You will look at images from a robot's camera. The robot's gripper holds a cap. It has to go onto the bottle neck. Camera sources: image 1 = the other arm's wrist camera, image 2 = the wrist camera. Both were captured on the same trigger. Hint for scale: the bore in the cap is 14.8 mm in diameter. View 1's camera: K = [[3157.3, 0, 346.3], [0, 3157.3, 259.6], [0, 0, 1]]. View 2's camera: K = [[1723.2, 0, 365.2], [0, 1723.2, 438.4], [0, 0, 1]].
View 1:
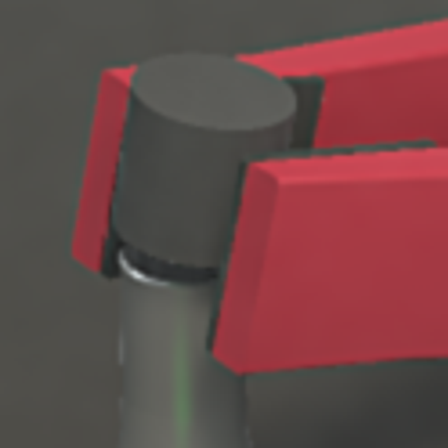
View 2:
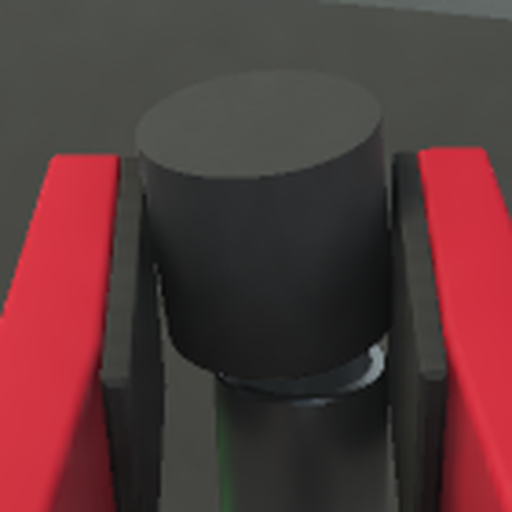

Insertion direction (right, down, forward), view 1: [-0.02, 0.88, 0.48]
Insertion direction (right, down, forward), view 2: [0.00, 0.87, 0.49]
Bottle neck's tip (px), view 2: (300, 360)

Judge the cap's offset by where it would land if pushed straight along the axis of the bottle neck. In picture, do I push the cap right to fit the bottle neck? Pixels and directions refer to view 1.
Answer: No

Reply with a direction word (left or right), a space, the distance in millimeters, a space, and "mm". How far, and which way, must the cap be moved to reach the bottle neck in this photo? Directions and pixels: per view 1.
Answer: left 1 mm

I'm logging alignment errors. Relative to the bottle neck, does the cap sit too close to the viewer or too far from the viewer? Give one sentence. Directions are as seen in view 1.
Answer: It sits too close to the viewer.

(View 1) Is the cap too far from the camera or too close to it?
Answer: Too close to the camera, by 1 mm.
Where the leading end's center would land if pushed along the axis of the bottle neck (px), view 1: (192, 258)
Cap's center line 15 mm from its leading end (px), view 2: (260, 140)
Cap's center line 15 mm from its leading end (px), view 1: (211, 103)
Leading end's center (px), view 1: (192, 228)
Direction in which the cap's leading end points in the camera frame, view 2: [0.08, 0.81, 0.58]
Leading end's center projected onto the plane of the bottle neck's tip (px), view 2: (283, 362)
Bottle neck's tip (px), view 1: (183, 254)
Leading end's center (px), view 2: (282, 319)

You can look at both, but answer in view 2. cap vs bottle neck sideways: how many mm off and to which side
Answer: 1 mm, left

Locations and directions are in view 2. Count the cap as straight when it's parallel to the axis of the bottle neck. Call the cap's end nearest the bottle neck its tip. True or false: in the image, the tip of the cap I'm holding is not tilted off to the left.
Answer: True

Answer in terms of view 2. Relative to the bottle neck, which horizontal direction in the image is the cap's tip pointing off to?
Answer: Right
